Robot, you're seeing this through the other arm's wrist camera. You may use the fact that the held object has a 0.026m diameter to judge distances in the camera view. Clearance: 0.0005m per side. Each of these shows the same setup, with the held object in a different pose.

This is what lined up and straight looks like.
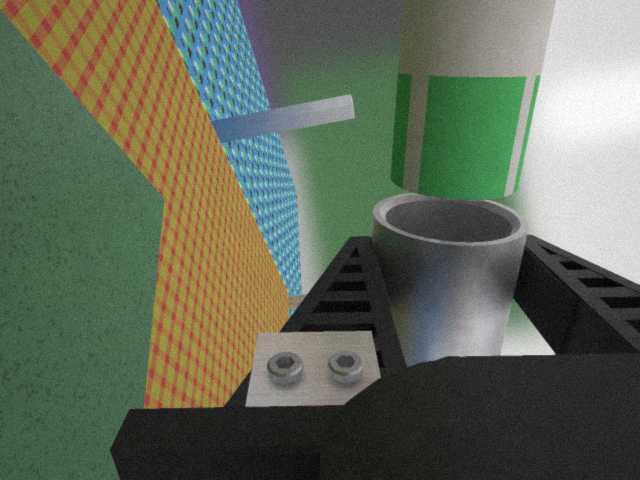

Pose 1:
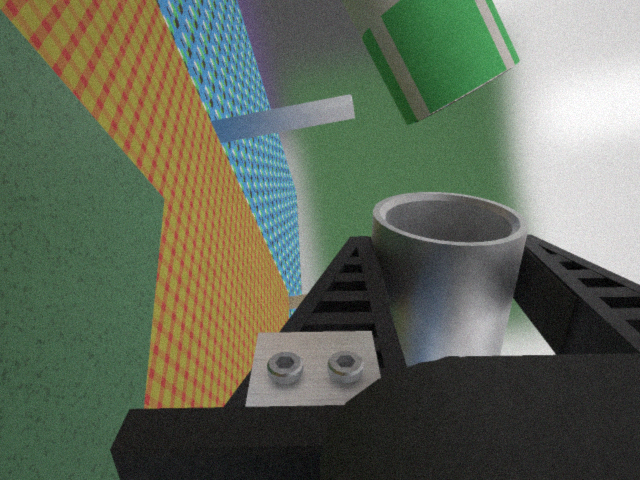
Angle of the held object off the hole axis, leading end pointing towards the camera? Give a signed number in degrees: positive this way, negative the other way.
+2
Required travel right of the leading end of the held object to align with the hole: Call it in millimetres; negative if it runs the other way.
+0.5
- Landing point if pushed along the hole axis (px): (447, 198)

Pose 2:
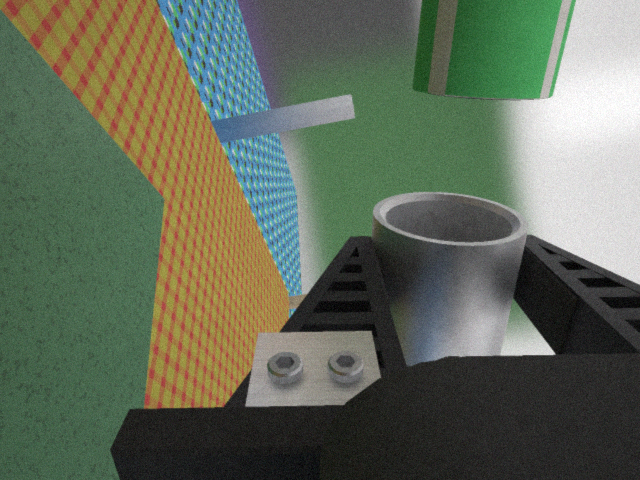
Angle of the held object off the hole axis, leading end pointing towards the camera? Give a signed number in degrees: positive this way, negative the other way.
0
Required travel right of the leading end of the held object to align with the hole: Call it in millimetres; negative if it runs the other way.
-2.9
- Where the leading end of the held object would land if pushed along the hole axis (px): (461, 213)
